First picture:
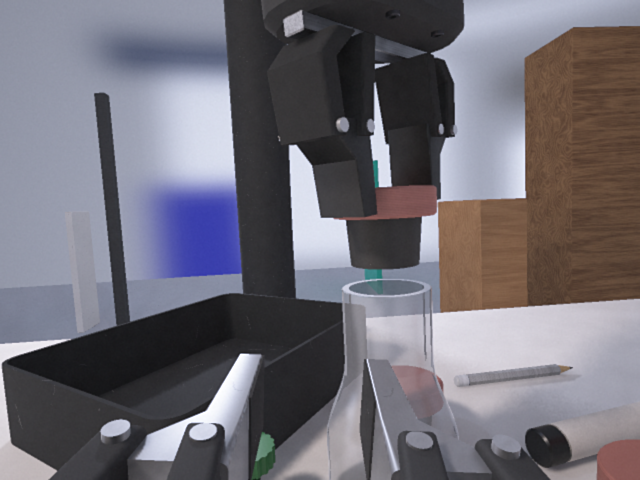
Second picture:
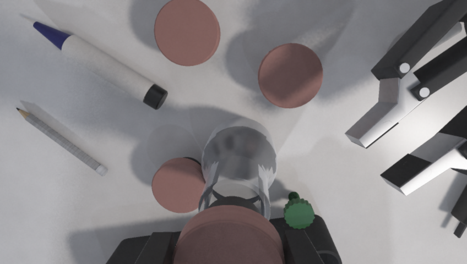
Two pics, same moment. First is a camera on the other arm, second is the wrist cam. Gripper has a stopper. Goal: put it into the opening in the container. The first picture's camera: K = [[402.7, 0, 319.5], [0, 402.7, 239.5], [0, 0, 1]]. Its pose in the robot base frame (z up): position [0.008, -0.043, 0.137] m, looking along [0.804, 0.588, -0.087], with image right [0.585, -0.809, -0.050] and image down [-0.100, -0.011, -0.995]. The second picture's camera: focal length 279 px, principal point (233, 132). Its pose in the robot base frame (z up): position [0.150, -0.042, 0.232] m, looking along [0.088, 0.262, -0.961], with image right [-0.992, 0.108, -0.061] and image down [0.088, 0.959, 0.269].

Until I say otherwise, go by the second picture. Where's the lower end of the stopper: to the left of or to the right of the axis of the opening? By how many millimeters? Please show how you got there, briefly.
Leading end at (232, 222), opening at (234, 211)
Gap along the axis ≈ 10.3 mm
Pushed straight in, it lands at (234, 211)
Its miss has a component of 0.1 px to the right
Scale that way ≈ 1.86 px/mm
Offset = 0.1 / 1.86 = 0.1 mm
So: Right, 0.1 mm
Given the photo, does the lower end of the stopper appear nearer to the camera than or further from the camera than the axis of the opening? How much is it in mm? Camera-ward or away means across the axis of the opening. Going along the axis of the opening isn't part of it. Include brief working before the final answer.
The second picture: leading end at (232, 222), opening at (234, 211)
The first picture: leading end at (384, 263), opening at (385, 287)
Let g be the gap along the axis, d the offset away from the second picture's camera, and s the offset to the right in the second picture
s ≈ 0.0 mm
In the second picture it looks 5.5 mm out along the axis: 0.53 g + 0.85 d = 5.5
In the first picture it looks 10.1 mm out along the axis: 0.98 g + 0.13 d - 0.16 s = 10.1
Solving: g = 10.3 mm, d = 0.0 mm
So: 0.0 mm
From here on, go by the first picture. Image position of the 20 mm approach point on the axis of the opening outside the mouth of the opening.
(384, 241)
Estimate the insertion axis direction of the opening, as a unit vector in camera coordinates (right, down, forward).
[0.05, 0.99, 0.09]
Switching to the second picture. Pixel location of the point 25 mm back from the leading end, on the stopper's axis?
(229, 257)
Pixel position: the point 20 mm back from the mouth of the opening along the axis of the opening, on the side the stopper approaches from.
(231, 234)
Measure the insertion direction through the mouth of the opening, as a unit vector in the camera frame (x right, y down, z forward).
[0.06, -0.27, 0.96]
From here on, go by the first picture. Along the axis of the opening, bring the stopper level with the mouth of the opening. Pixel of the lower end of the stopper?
(385, 286)
